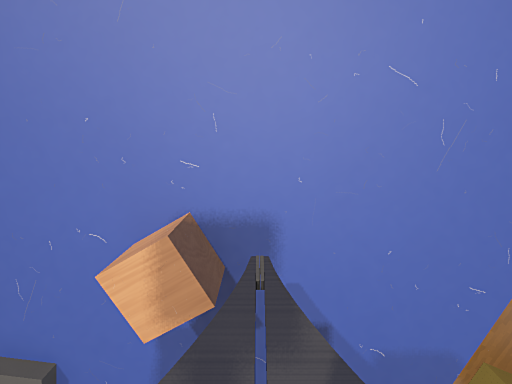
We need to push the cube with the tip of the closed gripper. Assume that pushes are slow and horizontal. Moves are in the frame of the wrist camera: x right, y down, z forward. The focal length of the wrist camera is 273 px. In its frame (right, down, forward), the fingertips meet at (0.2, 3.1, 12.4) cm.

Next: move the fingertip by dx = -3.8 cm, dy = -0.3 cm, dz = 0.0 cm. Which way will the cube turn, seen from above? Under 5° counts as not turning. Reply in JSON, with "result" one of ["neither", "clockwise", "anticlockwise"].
{"result": "anticlockwise"}

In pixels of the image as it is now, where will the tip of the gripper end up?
(175, 254)

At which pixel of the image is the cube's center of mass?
(169, 271)

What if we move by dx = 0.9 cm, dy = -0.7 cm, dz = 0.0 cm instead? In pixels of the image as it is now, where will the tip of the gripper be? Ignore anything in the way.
(279, 245)

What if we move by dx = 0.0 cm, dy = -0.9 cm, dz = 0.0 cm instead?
(258, 240)

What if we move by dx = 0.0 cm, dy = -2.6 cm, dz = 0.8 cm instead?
(259, 202)

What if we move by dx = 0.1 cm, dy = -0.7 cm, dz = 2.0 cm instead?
(260, 236)
